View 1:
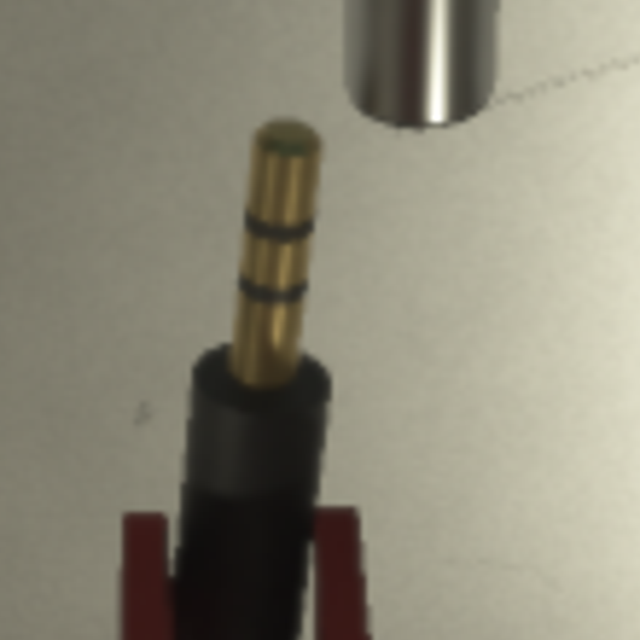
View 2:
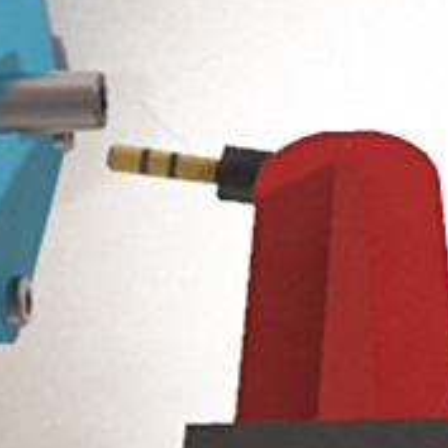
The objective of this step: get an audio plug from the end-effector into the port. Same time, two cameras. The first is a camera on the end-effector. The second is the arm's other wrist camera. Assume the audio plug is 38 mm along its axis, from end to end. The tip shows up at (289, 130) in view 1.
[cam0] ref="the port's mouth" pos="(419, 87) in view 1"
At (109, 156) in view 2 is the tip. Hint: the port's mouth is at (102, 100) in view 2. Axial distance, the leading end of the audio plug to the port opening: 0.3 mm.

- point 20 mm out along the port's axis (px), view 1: (412, 407)
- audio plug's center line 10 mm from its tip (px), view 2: (189, 167)
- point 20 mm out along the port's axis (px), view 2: (266, 96)
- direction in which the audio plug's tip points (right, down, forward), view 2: [-0.99, -0.14, 0.03]
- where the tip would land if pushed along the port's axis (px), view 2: (106, 156)
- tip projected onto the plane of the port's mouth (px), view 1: (288, 124)
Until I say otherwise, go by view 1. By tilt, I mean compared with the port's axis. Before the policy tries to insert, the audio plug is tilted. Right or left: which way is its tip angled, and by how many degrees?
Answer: Right, 6.1 degrees
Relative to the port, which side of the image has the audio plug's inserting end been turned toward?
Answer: Right
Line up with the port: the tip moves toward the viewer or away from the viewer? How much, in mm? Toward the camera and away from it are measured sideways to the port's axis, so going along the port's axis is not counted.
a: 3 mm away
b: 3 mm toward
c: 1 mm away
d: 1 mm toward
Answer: a
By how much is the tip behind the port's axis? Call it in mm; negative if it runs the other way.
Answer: -3
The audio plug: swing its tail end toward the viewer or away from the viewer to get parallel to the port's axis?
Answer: away
